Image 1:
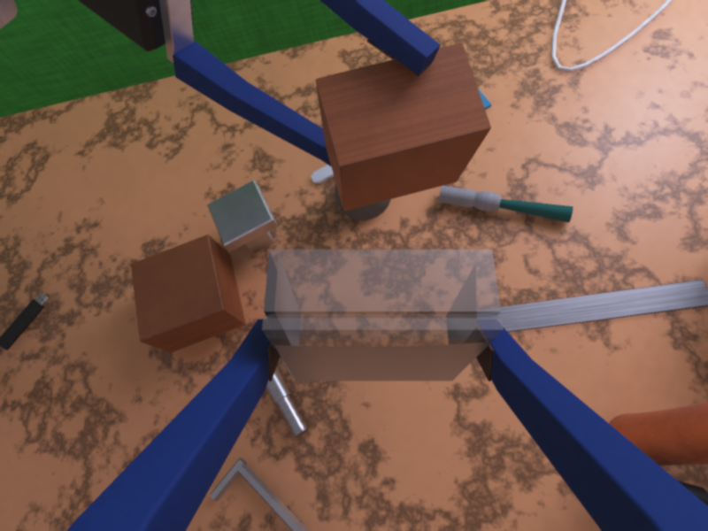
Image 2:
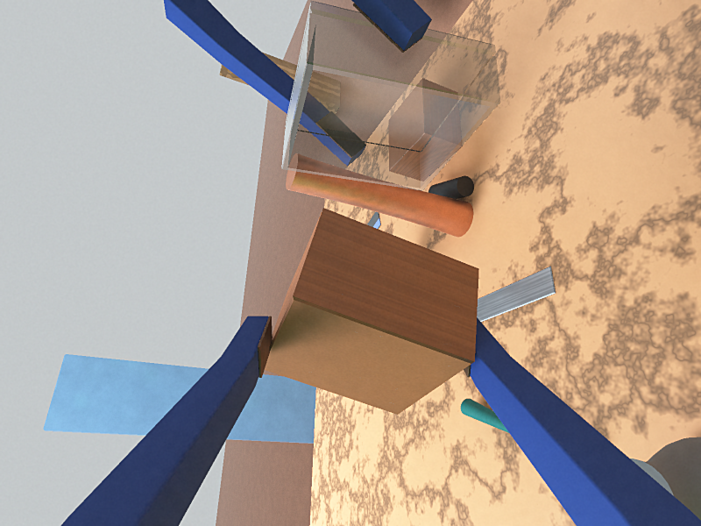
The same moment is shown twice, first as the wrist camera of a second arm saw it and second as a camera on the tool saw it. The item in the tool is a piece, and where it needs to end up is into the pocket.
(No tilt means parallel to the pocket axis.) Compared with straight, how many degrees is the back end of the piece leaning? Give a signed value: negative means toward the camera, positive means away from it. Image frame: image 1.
-17°
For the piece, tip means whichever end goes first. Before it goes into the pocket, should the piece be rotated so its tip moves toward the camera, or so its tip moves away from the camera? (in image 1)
It should be rotated so its tip moves toward the camera.
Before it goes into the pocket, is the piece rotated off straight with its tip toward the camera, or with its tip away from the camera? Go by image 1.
It's rotated with its tip away from the camera.
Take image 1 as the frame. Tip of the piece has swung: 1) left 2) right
2
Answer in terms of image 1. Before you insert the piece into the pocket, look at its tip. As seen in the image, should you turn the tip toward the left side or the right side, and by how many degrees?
The left side, 14 degrees
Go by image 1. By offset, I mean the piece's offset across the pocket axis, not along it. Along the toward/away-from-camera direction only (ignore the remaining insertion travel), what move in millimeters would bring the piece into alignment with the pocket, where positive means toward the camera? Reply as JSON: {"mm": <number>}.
{"mm": 5}
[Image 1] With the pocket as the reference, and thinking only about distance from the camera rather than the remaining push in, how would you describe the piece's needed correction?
Closer to the camera
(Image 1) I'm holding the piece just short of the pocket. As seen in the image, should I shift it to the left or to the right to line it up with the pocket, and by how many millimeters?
To the left, 14 mm
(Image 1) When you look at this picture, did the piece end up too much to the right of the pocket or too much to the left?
right
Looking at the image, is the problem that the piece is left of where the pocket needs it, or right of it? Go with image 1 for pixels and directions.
It's right of it.
